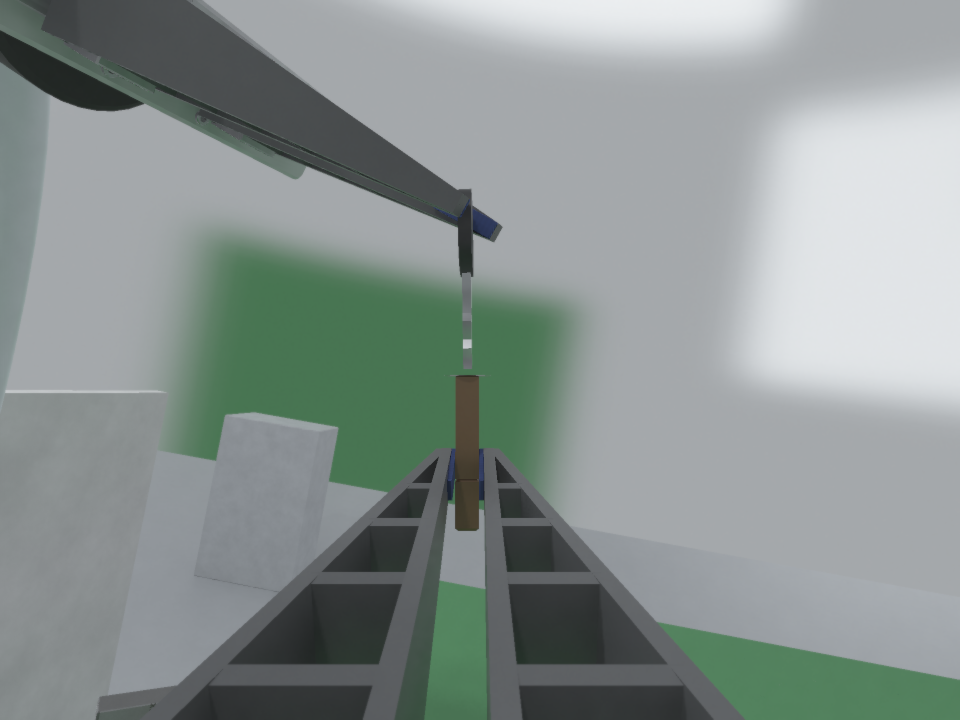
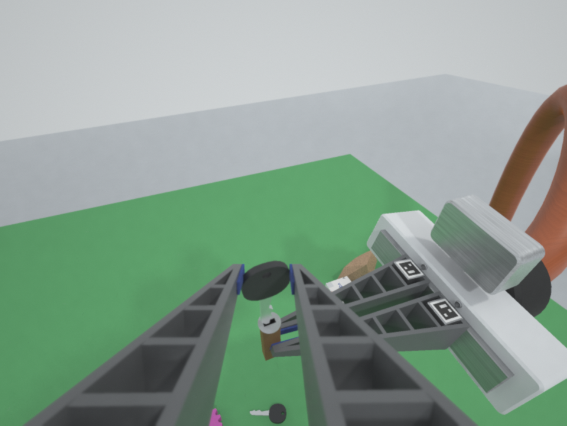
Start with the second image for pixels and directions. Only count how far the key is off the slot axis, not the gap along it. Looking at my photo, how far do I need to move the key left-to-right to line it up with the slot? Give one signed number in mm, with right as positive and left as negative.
+1.3 mm
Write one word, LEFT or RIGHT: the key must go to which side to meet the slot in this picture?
RIGHT
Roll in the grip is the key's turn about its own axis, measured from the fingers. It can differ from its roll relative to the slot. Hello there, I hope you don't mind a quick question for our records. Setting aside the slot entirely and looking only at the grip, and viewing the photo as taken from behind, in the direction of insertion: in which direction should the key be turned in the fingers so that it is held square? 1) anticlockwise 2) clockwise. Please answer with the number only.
2
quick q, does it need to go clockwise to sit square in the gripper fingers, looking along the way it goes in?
yes
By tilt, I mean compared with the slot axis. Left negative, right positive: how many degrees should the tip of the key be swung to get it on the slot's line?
1.6°
